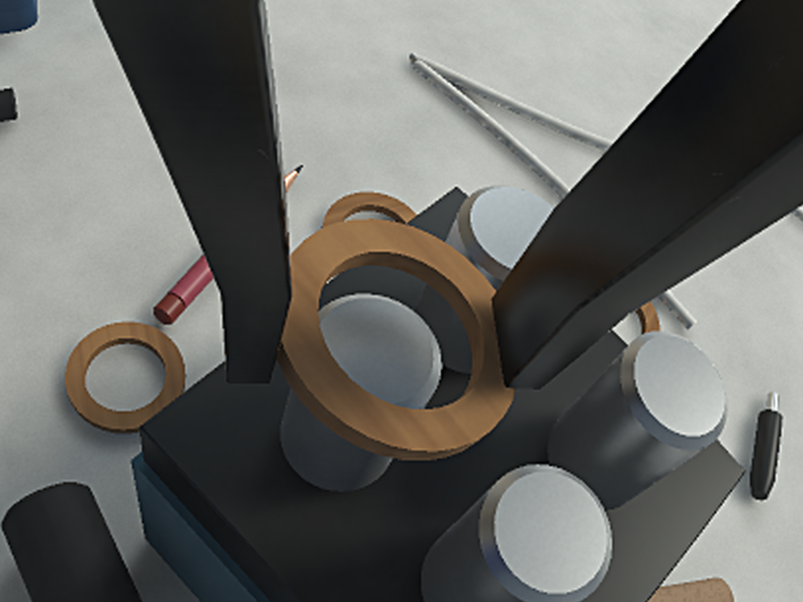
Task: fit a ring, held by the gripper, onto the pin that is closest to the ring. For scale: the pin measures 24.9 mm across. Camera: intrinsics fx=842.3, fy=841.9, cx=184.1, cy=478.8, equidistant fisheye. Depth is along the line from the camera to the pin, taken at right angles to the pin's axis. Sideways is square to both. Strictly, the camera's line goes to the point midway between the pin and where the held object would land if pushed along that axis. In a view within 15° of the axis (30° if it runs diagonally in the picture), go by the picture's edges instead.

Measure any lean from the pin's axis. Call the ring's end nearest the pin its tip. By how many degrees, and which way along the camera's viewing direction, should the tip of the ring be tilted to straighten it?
5° away from the camera
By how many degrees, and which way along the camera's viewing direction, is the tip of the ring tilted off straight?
5° toward the camera
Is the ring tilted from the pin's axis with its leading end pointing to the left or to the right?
Left
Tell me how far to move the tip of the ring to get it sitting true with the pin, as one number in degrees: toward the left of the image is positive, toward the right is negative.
-9°
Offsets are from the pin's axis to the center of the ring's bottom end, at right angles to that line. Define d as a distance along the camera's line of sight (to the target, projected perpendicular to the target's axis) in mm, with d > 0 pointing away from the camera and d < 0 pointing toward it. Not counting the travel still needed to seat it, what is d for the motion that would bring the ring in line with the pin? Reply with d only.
4.3
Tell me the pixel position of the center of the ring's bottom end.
[394, 339]
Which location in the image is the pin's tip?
[375, 349]
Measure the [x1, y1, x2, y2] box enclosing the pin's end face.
[315, 297, 433, 405]
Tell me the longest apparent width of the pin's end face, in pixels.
121 px
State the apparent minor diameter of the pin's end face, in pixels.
103 px
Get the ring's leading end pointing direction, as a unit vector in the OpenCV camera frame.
[-0.18, 0.34, 0.92]
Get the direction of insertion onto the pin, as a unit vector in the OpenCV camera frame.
[0.00, 0.33, 0.94]
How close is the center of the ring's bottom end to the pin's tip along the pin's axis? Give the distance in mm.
12.4 mm
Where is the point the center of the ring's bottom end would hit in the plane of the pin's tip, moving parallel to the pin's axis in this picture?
[377, 374]
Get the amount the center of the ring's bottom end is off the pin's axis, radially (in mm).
4.8 mm
